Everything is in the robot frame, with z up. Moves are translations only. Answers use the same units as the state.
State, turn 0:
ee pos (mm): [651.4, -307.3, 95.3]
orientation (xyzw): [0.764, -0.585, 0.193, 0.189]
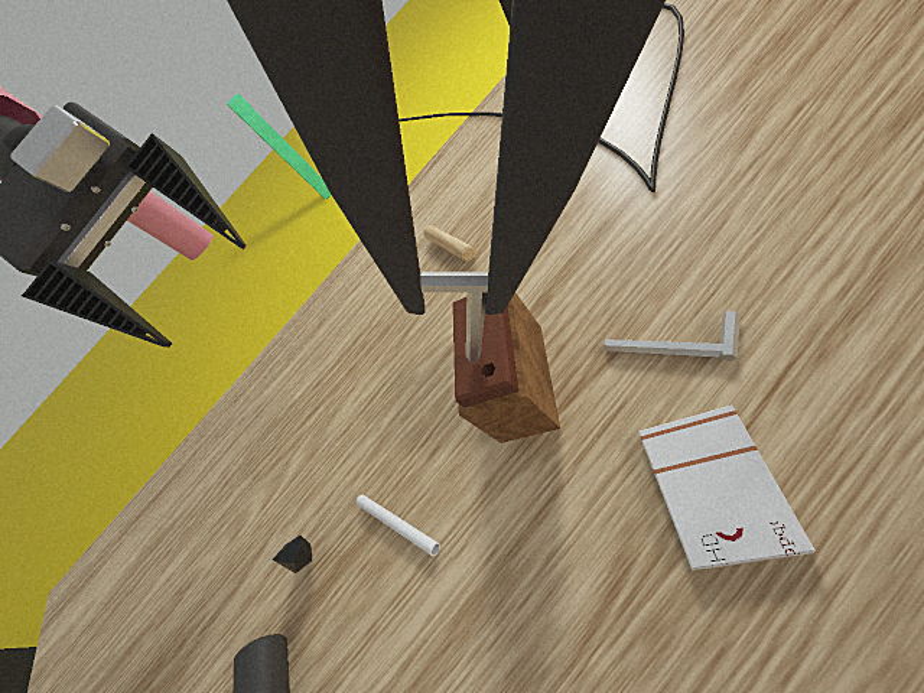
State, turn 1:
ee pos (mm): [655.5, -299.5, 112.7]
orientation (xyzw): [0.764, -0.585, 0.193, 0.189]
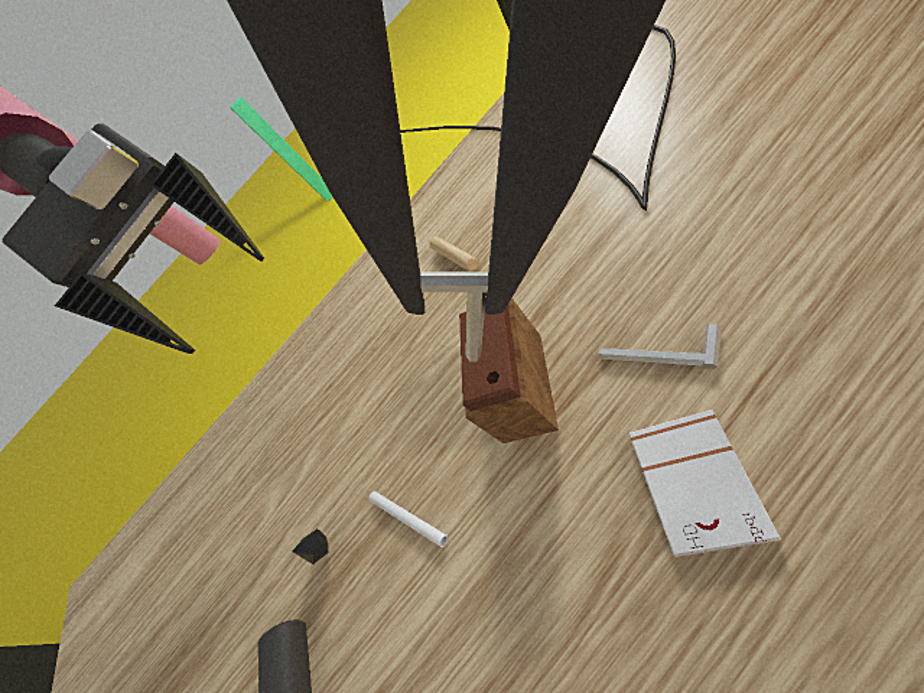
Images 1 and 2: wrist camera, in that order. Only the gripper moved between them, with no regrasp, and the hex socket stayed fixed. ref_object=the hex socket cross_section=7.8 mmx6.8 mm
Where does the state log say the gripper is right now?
[655.5, -299.5, 112.7]

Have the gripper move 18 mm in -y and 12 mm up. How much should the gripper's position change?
[0.0, -18.0, 12.0]

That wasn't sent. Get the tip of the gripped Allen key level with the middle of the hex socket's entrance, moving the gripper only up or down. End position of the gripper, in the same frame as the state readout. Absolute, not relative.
[655.5, -299.5, 92.0]

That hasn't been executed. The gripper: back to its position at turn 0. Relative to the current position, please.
[-4.1, -7.8, -17.4]
